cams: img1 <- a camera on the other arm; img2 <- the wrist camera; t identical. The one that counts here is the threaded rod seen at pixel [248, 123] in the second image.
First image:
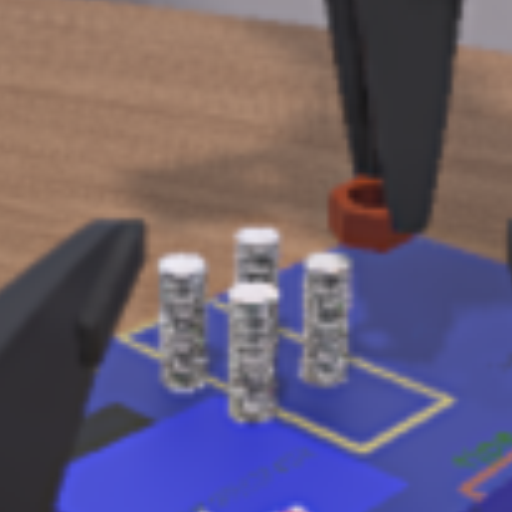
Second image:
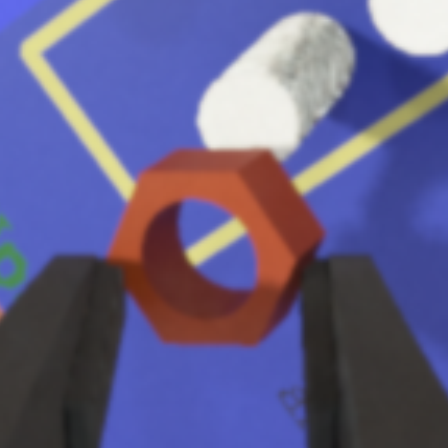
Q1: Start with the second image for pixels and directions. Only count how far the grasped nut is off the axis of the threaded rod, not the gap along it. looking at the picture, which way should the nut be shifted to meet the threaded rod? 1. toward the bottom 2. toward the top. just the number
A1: 2

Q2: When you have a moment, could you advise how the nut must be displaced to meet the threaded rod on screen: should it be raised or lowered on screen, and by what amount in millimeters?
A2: Raised, 7.0 mm

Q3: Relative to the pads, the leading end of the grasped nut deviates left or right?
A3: right

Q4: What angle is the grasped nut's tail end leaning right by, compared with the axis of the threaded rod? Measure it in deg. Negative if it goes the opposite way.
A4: -8

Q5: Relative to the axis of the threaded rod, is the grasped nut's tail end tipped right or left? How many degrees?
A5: left, 8 degrees
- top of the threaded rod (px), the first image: (328, 260)
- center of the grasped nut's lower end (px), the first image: (370, 232)
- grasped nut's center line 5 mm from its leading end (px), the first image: (373, 206)
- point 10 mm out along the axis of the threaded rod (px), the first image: (330, 204)
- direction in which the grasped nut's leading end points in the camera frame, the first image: [-0.09, 0.86, 0.50]
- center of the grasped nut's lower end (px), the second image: (234, 231)
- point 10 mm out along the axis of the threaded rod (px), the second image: (214, 159)
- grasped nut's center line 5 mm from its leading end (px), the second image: (208, 252)
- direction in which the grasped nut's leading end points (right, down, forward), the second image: [0.36, -0.34, 0.87]
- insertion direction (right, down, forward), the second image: [0.23, -0.35, 0.91]
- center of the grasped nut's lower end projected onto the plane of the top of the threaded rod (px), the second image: (249, 213)
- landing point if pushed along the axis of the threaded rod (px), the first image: (369, 258)
